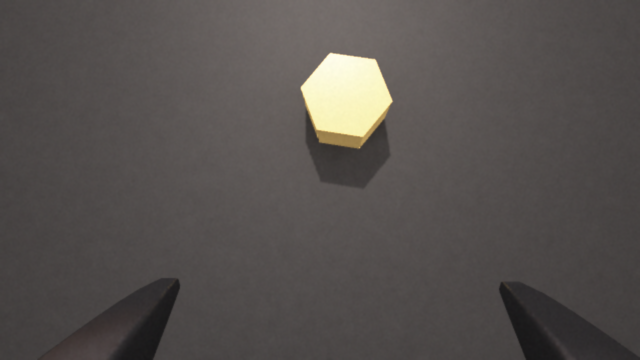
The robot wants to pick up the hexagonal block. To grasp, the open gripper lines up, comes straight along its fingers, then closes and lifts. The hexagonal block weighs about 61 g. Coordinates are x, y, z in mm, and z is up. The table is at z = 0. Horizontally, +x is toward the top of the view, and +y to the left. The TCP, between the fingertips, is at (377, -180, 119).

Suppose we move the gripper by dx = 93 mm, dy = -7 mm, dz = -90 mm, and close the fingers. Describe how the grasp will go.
It's held firmly, and lifts cleanly.
